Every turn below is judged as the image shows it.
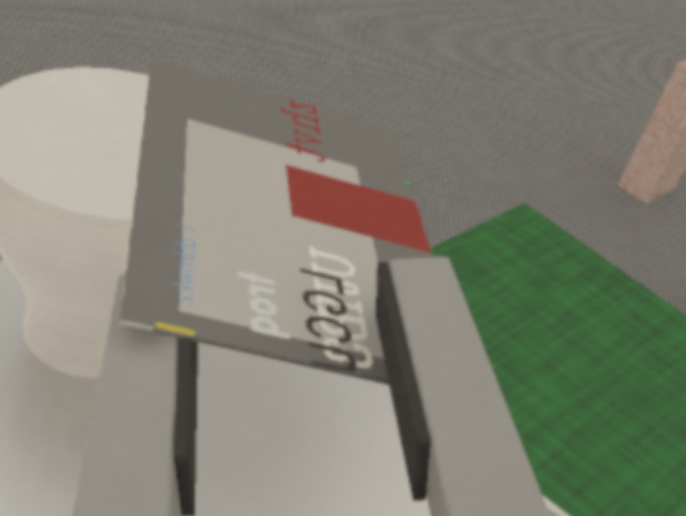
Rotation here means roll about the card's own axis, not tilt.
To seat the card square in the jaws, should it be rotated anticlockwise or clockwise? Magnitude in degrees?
Anticlockwise, 21°
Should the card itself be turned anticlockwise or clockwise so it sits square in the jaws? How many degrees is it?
Anticlockwise, 21°
